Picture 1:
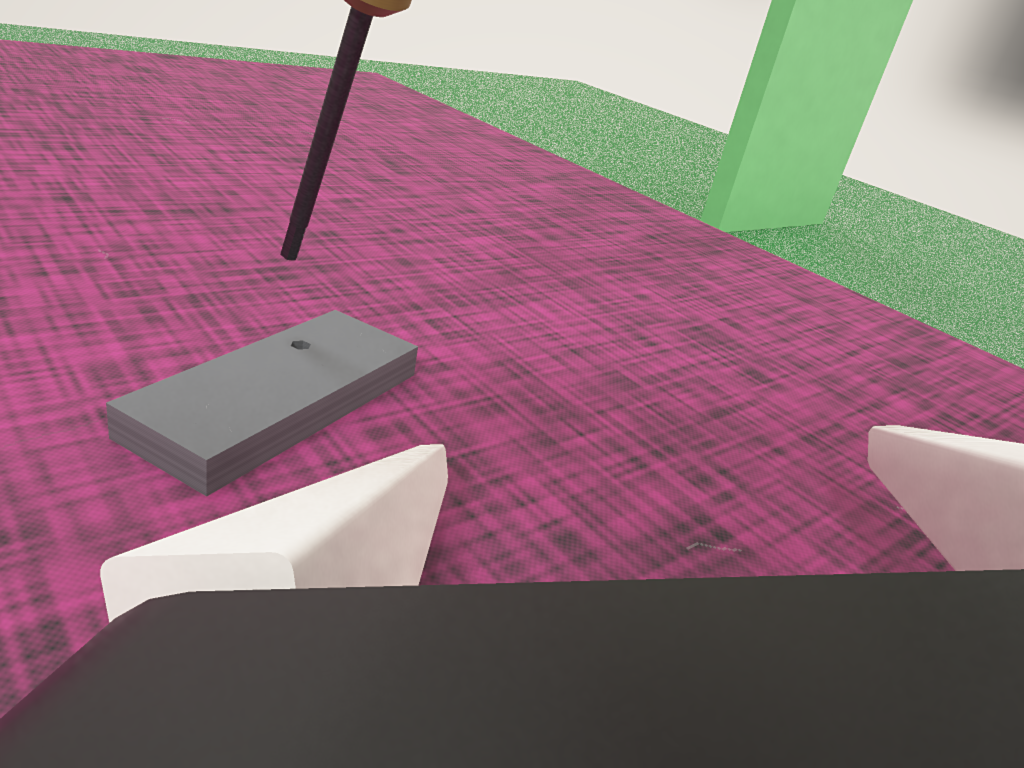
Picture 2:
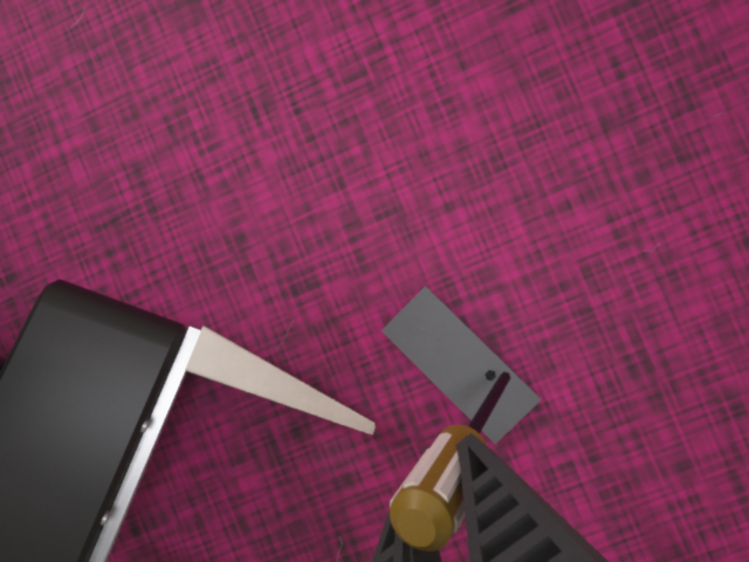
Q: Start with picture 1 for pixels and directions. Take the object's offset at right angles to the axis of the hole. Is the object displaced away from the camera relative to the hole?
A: Yes
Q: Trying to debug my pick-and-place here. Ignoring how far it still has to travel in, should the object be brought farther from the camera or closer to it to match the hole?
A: Closer
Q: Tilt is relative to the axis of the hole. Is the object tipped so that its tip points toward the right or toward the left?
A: Its tip points toward the left.
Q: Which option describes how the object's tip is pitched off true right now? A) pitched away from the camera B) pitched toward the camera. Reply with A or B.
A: A
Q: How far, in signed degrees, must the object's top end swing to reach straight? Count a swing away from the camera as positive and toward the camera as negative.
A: +18°
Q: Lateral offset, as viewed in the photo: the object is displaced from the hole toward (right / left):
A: Left
